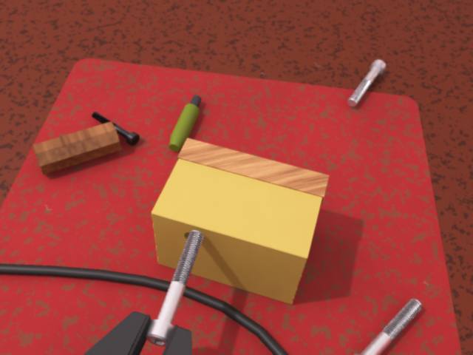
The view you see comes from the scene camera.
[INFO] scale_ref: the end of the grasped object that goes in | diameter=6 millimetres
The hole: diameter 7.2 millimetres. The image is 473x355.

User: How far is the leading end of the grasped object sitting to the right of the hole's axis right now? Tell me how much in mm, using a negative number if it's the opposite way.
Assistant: 1
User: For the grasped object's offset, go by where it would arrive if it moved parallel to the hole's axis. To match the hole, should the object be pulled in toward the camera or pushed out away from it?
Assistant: Pushed out
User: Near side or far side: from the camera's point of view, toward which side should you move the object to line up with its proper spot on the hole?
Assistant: Far side
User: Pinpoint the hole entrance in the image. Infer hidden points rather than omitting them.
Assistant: [192, 237]
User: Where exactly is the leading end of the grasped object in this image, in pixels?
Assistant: [196, 234]
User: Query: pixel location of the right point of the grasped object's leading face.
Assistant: [203, 236]
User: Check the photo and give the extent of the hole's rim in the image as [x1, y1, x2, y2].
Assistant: [184, 232, 200, 242]
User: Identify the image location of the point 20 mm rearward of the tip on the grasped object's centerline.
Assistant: [181, 277]
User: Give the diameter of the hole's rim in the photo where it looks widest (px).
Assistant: 17
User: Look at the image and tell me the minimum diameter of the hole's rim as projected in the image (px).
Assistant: 9
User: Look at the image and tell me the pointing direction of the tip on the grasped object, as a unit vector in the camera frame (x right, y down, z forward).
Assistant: [0.25, -0.74, 0.62]
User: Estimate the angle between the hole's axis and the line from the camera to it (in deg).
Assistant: 60
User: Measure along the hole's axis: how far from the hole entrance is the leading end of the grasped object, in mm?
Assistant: 1 mm
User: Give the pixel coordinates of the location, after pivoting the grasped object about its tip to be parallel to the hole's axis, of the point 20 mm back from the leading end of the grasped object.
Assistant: [179, 276]
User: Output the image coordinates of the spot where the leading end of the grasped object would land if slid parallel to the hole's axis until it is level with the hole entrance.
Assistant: [197, 231]
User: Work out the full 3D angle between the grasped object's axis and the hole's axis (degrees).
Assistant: 2
